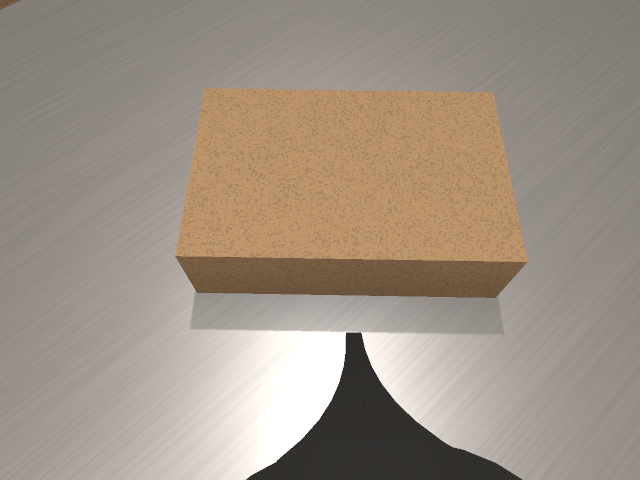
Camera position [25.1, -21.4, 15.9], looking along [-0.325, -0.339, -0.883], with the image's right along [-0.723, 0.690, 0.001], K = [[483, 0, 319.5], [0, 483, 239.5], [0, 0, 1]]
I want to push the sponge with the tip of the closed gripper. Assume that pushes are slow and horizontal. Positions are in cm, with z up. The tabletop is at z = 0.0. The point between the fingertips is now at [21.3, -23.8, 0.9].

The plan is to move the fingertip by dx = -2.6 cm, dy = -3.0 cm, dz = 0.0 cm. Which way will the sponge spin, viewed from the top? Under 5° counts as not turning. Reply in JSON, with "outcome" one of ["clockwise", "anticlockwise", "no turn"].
{"outcome": "no turn"}

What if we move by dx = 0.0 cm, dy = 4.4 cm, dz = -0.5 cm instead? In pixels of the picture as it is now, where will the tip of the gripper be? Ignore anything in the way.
[457, 448]

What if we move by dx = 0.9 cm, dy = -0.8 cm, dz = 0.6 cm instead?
[313, 335]
